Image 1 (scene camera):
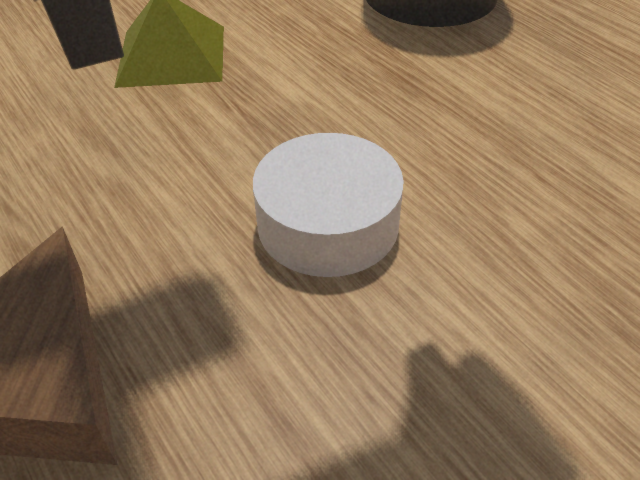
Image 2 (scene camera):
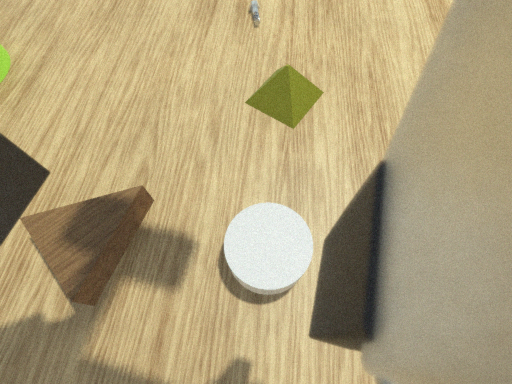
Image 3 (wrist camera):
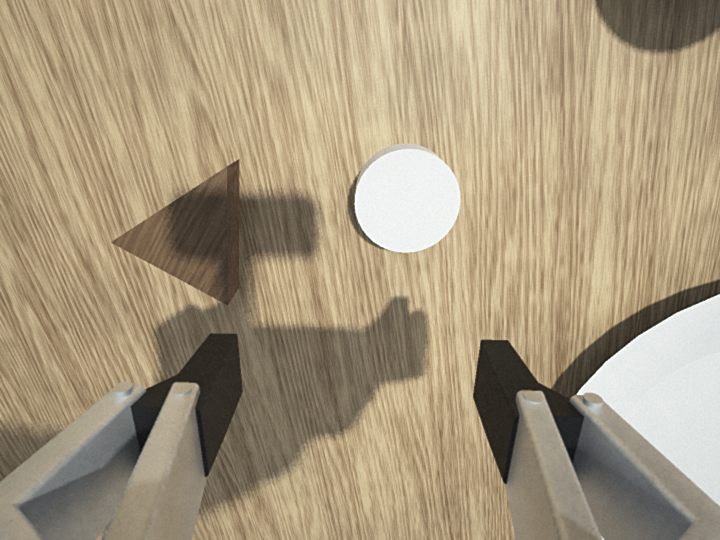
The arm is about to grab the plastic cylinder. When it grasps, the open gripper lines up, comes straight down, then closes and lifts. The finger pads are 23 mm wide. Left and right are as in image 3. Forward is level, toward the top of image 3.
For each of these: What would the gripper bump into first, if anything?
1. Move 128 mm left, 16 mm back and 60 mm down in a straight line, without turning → Nothing
